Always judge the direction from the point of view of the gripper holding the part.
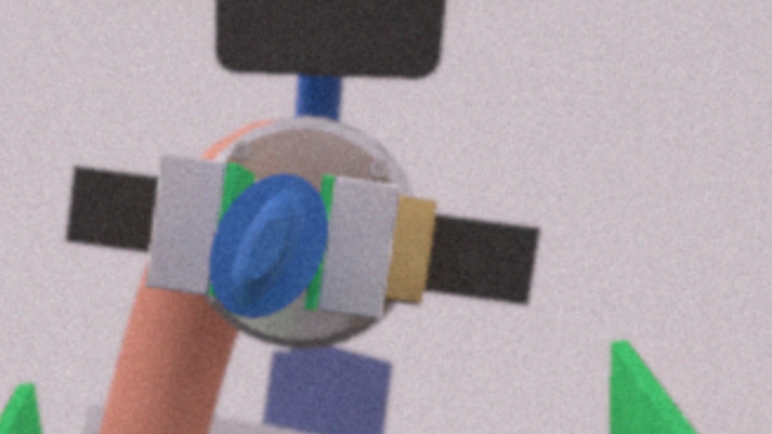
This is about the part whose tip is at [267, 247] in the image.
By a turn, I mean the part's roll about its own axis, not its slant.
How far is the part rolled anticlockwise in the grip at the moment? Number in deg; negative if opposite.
+19
